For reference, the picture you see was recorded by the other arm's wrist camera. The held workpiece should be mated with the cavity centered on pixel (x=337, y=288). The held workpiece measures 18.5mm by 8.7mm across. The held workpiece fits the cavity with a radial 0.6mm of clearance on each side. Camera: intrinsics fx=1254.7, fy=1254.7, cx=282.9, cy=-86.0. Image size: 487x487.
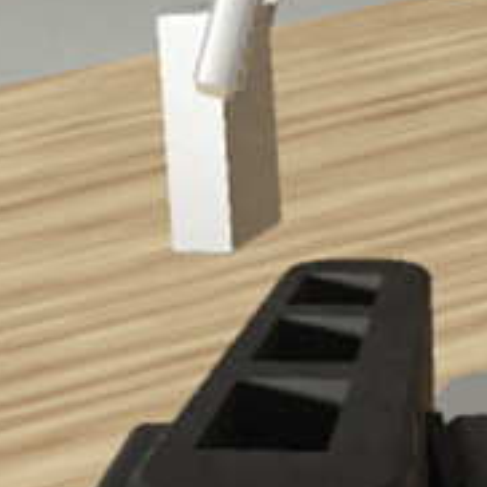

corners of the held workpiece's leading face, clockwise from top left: (183, 255), (232, 226), (274, 227), (228, 256)
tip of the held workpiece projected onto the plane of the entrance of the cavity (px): (230, 250)
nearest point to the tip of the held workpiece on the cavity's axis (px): (337, 276)
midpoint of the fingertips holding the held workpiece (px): (226, 84)
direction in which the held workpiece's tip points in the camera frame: [0.07, 1.00, -0.02]

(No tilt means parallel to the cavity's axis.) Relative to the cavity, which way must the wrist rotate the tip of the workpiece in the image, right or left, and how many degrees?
Left, 3 degrees

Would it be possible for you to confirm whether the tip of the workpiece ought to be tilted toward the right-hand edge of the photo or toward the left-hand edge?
It ought to be tilted toward the left-hand edge.
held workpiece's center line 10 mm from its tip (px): (225, 171)

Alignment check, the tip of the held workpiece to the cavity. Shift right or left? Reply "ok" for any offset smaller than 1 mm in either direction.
right

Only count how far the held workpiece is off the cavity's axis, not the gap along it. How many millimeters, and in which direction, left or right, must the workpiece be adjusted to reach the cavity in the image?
13.9 mm, right
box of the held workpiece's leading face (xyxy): [183, 226, 274, 256]

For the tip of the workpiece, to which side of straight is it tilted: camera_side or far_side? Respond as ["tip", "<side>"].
["tip", "far_side"]

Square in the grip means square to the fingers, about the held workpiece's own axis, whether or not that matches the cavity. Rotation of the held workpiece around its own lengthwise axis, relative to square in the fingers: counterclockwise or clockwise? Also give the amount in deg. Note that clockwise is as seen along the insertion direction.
17° clockwise

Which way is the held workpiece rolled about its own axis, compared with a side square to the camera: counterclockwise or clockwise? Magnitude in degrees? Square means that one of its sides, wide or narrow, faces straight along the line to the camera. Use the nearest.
25° clockwise
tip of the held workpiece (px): (230, 241)

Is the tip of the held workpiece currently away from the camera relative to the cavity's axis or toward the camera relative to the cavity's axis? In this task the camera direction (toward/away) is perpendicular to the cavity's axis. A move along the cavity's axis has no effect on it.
away

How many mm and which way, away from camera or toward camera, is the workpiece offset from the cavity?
29.4 mm away from the camera.

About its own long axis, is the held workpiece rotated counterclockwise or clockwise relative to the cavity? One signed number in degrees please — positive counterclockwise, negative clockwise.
-14
